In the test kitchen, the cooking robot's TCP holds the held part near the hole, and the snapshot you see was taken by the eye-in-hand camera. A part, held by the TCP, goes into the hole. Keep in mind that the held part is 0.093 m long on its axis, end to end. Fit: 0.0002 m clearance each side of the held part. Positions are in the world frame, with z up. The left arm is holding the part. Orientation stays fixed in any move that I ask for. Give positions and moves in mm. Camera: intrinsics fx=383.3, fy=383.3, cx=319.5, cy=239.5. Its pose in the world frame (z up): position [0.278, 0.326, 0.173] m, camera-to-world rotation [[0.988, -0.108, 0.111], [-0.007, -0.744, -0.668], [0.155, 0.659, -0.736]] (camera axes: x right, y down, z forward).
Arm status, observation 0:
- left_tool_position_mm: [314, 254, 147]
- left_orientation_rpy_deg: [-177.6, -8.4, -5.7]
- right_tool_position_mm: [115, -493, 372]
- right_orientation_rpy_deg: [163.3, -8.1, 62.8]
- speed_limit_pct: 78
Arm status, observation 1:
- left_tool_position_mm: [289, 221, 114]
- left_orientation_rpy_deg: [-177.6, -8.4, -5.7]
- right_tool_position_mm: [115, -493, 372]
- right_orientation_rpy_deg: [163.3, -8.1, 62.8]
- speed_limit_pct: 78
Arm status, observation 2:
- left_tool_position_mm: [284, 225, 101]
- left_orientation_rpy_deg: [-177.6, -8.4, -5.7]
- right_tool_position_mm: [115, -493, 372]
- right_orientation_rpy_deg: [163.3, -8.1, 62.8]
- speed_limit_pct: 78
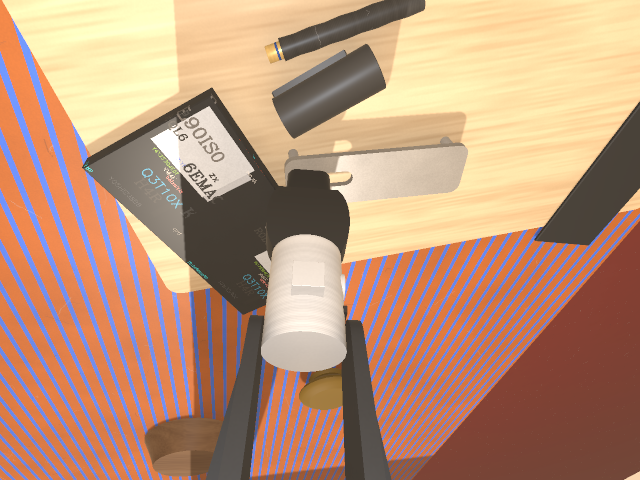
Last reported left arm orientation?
[-177.6, -8.4, -5.7]
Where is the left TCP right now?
[284, 225, 101]
